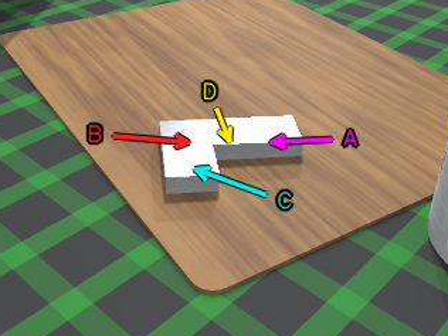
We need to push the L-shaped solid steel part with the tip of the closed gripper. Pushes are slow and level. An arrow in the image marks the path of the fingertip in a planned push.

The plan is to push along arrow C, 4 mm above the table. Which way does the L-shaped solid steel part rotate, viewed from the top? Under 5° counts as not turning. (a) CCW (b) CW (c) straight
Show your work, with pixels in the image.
The push goes from (264, 194) to (196, 169).
In the image, it goes mostly left.
The center of mass is at (219, 145).
The push's line passes below the center of mass.
Pushing left, below the center of mass, turns it clockwise.
Answer: b
